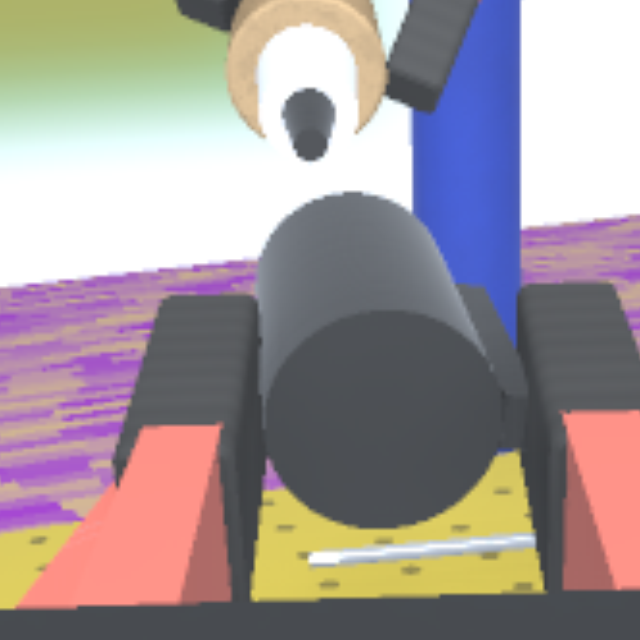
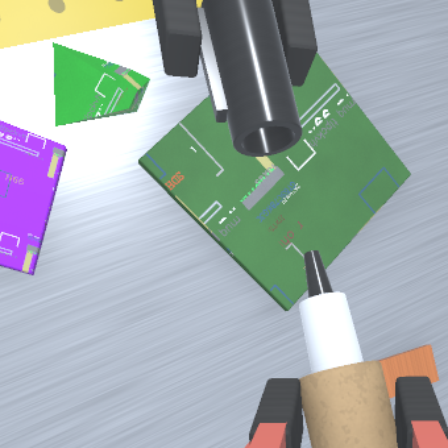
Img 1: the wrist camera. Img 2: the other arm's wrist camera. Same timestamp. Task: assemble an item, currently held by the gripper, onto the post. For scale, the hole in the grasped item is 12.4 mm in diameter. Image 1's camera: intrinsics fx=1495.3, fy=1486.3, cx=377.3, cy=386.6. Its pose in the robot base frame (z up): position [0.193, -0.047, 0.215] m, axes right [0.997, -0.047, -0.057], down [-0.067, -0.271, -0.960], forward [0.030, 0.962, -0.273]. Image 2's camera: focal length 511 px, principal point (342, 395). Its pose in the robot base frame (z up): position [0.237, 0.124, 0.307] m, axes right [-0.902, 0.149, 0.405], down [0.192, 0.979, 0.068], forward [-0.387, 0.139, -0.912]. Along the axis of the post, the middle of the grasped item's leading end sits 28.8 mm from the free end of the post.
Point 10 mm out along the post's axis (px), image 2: (301, 210)
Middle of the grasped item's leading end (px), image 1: (350, 282)
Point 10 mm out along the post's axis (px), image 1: (312, 177)

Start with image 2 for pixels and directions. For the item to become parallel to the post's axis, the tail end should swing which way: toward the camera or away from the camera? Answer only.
Away

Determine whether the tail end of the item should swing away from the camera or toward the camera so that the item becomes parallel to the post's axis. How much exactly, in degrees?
Away, 5.1°
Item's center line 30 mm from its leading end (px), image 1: (383, 420)
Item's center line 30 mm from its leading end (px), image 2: (237, 10)
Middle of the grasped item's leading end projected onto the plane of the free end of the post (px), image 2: (295, 259)
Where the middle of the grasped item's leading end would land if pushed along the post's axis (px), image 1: (338, 174)
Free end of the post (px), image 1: (310, 145)
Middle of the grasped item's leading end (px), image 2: (268, 140)
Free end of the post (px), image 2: (311, 253)
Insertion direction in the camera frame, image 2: [0.23, 0.97, -0.04]

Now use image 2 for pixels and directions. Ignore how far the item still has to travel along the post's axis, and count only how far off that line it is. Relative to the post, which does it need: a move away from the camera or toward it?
toward

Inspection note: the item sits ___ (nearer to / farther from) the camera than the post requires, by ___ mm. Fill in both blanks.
Farther from, 2.1 mm

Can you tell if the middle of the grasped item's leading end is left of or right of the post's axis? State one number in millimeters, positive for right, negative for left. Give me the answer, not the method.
-3.7
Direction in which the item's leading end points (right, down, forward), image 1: [-0.09, -0.38, 0.92]
